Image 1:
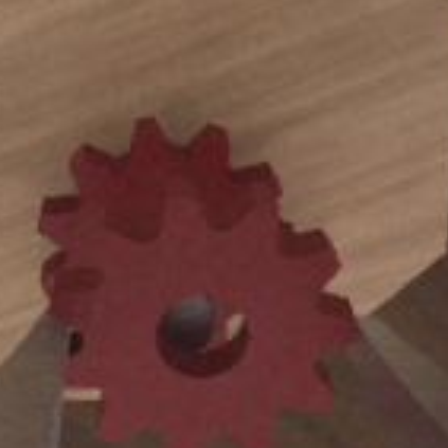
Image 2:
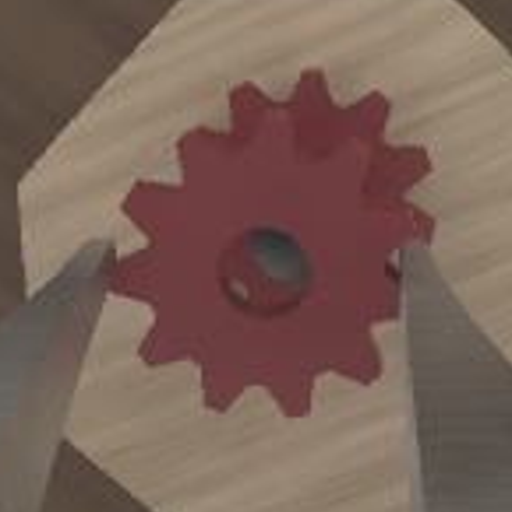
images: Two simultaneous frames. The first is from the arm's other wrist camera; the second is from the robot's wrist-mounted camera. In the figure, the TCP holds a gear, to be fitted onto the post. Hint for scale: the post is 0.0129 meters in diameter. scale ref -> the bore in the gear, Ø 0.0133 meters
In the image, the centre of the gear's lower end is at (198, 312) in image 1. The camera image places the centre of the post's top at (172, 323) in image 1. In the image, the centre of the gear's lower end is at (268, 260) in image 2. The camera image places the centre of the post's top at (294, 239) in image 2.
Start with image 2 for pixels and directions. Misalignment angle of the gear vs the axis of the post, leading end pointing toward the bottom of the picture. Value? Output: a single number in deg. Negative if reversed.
0

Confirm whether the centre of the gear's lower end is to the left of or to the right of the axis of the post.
Left

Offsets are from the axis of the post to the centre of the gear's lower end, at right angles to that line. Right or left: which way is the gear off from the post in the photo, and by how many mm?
Left, 3.8 mm

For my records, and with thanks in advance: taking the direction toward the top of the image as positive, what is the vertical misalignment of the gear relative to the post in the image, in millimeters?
-2.8 mm

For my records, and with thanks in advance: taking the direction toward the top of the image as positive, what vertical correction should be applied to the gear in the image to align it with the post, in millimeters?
+2.8 mm
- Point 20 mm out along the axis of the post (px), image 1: (177, 402)
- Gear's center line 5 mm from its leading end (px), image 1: (201, 330)
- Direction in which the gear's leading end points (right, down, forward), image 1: [-0.03, -0.36, 0.93]
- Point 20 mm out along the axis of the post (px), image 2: (286, 277)
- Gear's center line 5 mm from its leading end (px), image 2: (265, 269)
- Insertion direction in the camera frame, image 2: [0.01, -0.23, 0.97]
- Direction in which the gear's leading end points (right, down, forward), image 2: [0.01, -0.23, 0.97]
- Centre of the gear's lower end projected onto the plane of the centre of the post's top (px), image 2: (268, 258)
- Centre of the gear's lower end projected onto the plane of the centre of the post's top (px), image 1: (198, 307)

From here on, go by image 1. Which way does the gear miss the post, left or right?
right

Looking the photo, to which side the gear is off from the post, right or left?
Right
